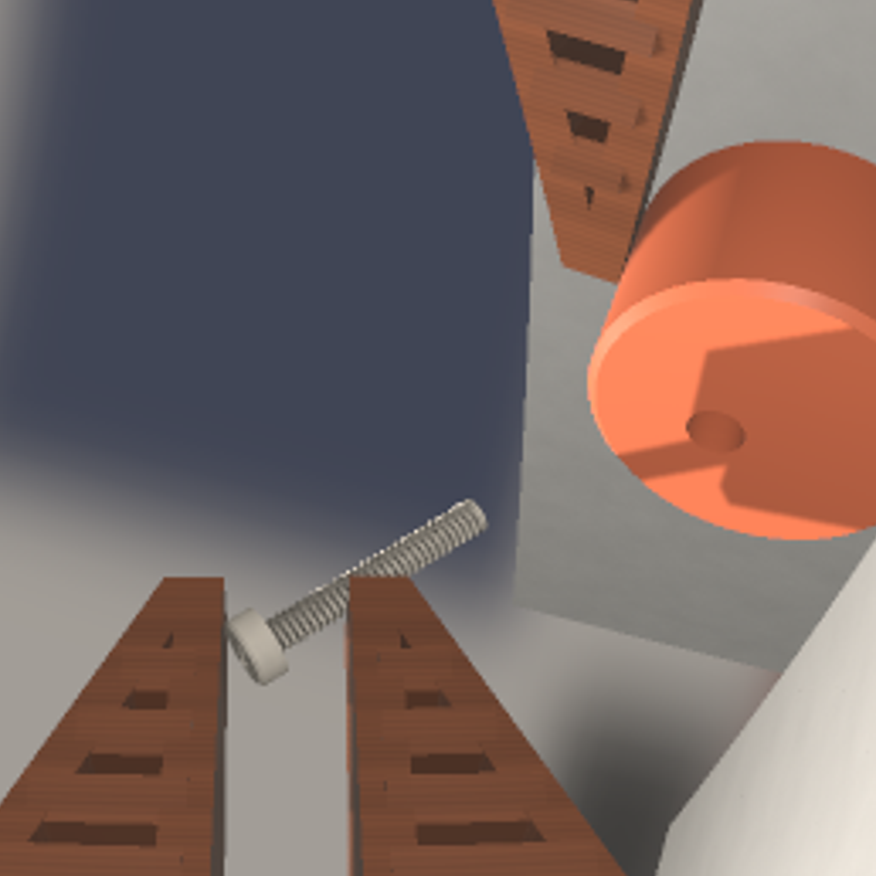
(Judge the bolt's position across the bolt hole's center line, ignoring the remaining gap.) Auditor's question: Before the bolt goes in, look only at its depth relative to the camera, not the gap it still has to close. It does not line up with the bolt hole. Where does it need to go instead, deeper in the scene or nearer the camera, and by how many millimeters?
Nearer the camera, 15.3 mm

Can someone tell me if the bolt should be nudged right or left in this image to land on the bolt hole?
It should be nudged right.

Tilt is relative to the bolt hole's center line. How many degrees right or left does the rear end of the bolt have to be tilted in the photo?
33° right.

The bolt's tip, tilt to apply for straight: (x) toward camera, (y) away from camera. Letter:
y

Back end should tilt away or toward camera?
toward
